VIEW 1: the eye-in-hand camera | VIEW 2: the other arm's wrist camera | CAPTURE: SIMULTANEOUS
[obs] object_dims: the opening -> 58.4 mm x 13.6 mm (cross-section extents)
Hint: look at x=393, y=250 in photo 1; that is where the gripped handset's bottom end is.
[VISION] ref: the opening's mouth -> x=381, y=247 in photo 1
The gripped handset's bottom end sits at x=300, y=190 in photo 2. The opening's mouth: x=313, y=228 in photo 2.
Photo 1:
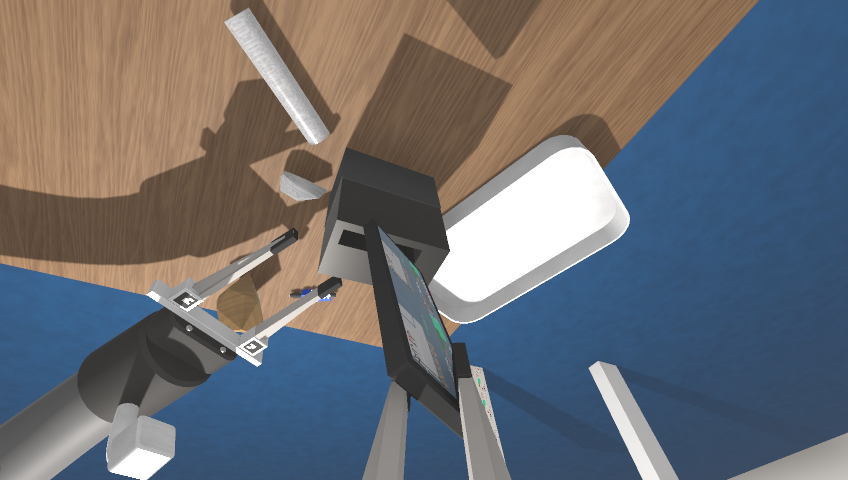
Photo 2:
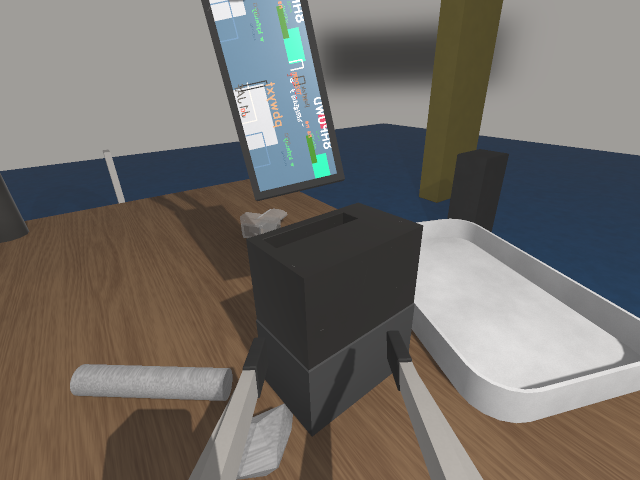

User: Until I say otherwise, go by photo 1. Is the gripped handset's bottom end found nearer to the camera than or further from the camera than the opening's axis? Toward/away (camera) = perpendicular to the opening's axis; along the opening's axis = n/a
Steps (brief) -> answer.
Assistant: Photo 1: tip at x=393, y=250, opening at x=381, y=247
Photo 2: tip at x=300, y=190, opening at x=313, y=228
Let g be the gap along the axis, d the offset away from photo 1's camera, and s the offset to the right in photo 1
s ≈ 8.5 mm
In photo 1 it looks 1.9 mm out along the axis: 0.66 g + 0.75 d - 0.02 s = 1.9
In photo 2 it looks 22.1 mm out along the axis: 0.91 g - 0.21 d + 0.35 s = 22.1
Solving: g = 18.0 mm, d = -13.1 mm
Answer: nearer

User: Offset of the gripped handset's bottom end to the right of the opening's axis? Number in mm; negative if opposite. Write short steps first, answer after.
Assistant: Tip at x=393, y=250, opening at x=381, y=247
Gap along the axis ≈ 18.0 mm
Pushed straight in, it lands at x=392, y=232
Its miss has a component of 12.1 px to the right
Scale that way ≈ 1.43 px/mm
Offset = 12.1 / 1.43 = 8.5 mm
Answer: 8.5

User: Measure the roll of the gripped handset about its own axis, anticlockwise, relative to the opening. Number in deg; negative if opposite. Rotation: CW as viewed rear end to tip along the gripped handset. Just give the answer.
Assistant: -32

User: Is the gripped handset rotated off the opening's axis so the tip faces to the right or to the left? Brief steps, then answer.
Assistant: Tip at x=393, y=250
50 mm back along its center line: x=406, y=288
If it were straight, that would be at x=397, y=310
The difference has a component of 9.4 px to the right
At about 1.84 px/mm, that's 9.4 / 1.84 = 5.1 mm
Its rear end leans asin(5.1 / 50) = 6° that way, so its tip points to the left
Answer: left

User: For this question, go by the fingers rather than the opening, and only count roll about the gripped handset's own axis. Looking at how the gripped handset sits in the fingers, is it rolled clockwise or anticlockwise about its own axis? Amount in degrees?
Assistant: anticlockwise, 33 degrees

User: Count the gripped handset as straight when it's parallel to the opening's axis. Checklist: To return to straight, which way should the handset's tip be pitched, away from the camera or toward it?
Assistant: The tip should be pitched 17° toward the camera.
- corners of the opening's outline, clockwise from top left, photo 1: x=343, y=229, x=422, y=250, x=414, y=263, x=338, y=243
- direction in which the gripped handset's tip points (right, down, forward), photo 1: [-0.21, -0.39, 0.90]
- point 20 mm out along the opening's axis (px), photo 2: x=312, y=194
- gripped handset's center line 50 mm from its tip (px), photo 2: x=279, y=101
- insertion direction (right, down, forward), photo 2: [0.02, 0.90, 0.44]
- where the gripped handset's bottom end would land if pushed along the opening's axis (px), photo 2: x=302, y=219
